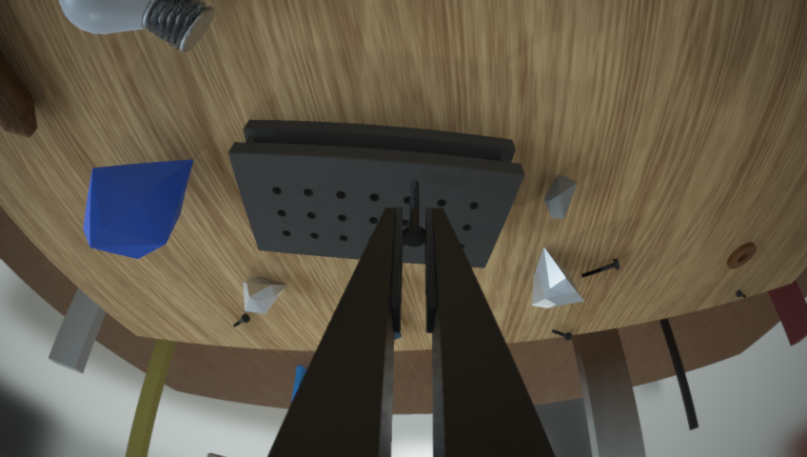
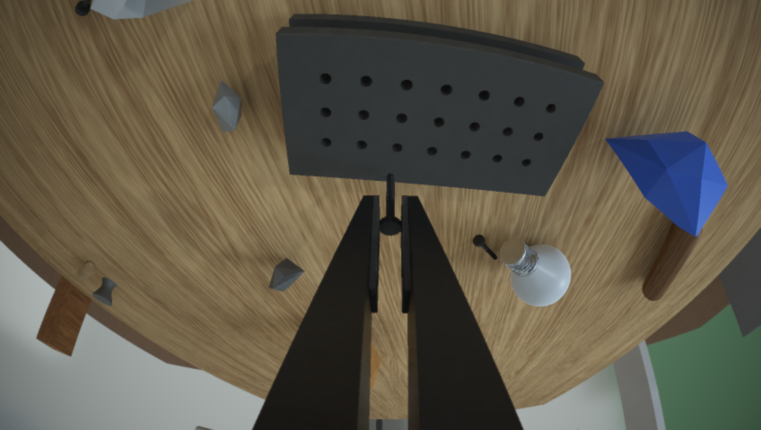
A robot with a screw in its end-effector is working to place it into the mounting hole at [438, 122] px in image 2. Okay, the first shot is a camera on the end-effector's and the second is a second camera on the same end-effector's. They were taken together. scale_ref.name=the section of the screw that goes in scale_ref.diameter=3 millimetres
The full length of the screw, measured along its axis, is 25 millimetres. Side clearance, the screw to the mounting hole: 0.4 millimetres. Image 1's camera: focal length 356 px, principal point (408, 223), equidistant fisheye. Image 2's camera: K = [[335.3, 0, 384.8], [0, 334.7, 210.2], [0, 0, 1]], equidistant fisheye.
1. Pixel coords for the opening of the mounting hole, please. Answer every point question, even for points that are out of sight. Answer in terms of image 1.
(373, 220)
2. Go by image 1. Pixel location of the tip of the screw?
(414, 182)
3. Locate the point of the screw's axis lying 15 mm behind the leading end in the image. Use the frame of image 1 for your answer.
(414, 215)
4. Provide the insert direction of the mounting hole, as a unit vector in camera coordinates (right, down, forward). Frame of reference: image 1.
[0.02, -0.74, 0.67]
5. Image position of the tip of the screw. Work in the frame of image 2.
(390, 175)
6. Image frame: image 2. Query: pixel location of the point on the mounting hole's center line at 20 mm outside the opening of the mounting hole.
(446, 161)
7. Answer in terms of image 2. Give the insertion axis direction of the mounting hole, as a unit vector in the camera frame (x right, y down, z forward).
[0.01, -0.75, 0.66]
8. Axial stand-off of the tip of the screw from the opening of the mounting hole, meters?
0.0028 m
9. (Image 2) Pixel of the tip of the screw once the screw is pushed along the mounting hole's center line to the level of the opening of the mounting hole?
(390, 170)
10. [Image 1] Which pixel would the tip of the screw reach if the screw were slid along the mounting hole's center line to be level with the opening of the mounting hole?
(414, 177)
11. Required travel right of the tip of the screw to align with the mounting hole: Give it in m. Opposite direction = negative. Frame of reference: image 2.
0.0181
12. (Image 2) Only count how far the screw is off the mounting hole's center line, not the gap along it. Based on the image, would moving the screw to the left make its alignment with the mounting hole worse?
Yes
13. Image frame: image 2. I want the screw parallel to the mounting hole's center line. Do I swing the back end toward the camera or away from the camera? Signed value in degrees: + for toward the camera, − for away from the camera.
-0.4
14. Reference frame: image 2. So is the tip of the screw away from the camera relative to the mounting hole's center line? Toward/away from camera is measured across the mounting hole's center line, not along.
yes
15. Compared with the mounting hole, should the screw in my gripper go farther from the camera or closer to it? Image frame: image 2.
It should go closer to the camera.
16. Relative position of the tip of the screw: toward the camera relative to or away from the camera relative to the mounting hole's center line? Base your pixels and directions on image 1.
toward
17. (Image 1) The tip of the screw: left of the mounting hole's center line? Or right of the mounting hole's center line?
right
